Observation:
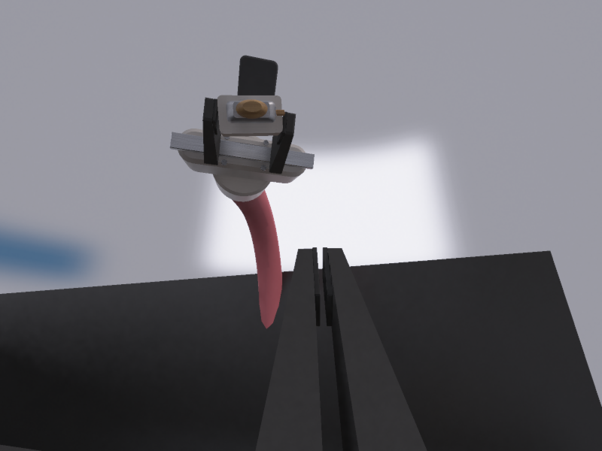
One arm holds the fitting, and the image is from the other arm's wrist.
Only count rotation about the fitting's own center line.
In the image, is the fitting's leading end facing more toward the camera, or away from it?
Toward
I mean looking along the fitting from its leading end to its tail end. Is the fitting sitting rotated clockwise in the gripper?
No
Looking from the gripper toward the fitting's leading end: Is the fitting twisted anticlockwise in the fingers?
No
